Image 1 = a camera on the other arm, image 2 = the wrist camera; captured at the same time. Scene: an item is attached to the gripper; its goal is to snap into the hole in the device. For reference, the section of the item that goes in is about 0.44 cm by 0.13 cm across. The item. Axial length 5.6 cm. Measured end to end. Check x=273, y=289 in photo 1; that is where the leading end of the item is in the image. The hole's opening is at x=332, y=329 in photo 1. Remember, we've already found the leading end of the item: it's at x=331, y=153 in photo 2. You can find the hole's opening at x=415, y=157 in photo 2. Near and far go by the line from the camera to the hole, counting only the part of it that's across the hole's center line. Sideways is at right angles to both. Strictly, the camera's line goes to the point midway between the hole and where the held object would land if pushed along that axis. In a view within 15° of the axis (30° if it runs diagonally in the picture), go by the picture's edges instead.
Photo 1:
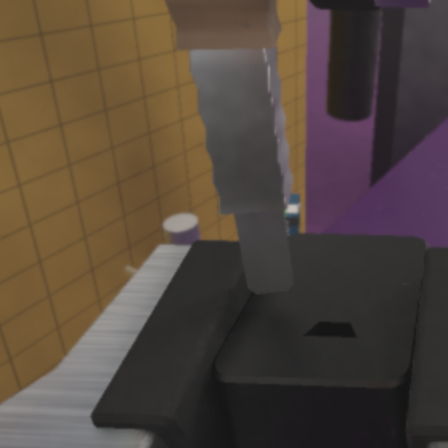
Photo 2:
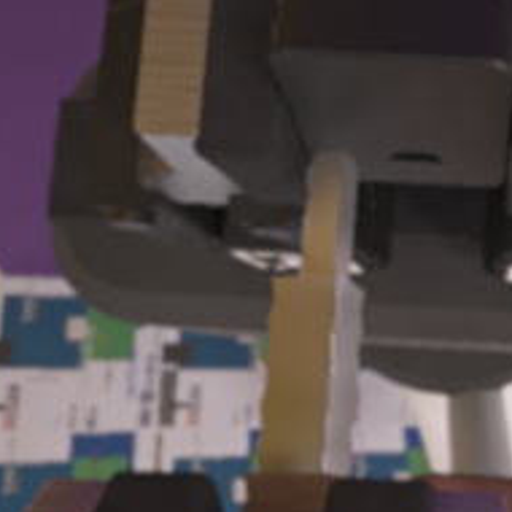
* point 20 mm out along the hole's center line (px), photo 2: x=396, y=380
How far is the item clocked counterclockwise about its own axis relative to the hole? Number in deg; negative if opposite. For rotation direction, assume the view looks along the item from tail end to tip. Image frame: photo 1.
+14
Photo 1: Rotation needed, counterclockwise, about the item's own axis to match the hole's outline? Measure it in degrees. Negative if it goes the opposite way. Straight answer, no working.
-14
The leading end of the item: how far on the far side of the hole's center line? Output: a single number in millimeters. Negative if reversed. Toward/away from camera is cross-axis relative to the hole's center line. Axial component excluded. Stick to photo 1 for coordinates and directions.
+5.7
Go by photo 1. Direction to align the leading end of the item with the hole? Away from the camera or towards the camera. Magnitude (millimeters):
5.7 mm towards
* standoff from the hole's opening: 1.7 mm
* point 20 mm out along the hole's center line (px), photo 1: x=310, y=145
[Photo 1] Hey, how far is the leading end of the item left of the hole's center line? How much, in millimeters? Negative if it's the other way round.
+4.9
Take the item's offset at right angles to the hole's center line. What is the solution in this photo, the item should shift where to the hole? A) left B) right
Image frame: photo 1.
B
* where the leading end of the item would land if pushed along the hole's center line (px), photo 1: x=275, y=302
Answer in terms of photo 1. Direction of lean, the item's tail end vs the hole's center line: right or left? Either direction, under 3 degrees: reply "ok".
ok
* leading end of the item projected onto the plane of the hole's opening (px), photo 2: x=333, y=135
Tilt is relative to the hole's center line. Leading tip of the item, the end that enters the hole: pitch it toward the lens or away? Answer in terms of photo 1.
Toward the lens
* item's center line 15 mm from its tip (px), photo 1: x=252, y=162
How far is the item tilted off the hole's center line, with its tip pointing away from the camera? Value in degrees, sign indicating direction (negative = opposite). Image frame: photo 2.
-1
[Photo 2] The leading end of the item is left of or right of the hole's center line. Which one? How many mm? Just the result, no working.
7.2 mm left
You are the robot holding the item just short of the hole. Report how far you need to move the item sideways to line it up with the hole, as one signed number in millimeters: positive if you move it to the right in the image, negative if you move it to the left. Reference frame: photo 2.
+7.2 mm
